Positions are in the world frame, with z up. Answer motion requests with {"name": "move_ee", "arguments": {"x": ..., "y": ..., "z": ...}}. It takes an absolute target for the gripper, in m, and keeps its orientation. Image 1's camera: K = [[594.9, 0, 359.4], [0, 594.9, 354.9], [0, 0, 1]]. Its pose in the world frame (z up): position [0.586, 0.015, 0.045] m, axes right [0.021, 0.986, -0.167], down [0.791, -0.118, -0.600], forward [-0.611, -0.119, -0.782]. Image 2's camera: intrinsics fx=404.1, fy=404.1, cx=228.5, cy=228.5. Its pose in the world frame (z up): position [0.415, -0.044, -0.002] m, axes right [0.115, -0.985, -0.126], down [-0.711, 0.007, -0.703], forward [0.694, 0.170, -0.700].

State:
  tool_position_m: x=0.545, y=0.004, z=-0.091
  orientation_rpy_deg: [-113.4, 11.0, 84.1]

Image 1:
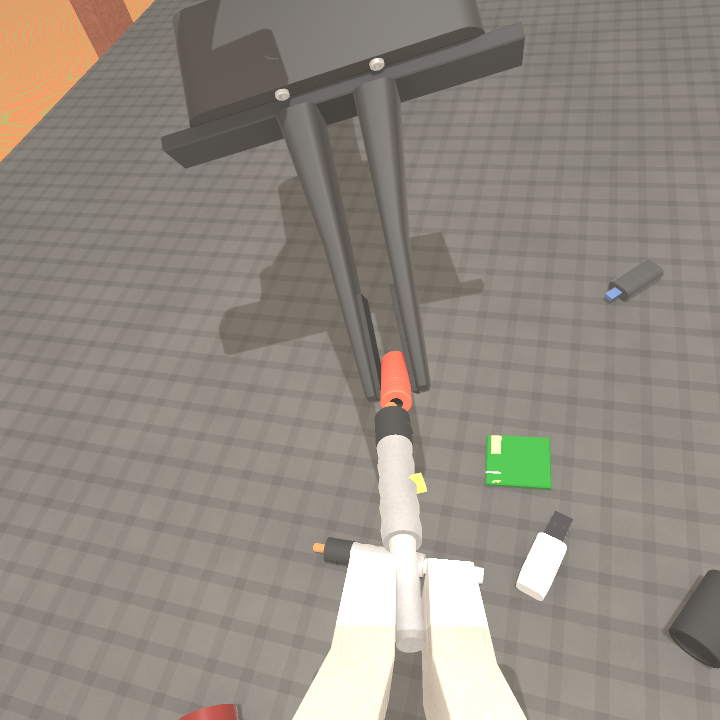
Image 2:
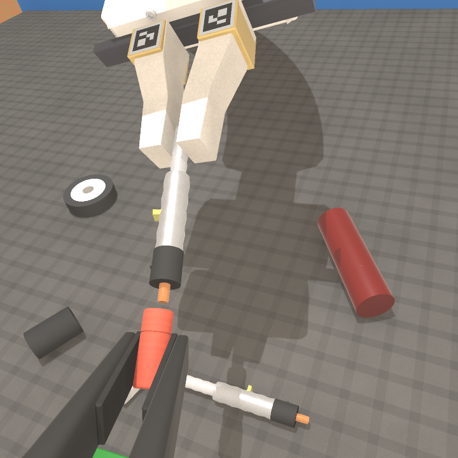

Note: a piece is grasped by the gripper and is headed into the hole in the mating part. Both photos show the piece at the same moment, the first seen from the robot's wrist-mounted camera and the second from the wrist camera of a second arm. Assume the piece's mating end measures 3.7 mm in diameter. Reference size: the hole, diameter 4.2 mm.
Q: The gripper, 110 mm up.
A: {"name": "move_ee", "arguments": {"x": 0.545, "y": 0.004, "z": 0.019}}
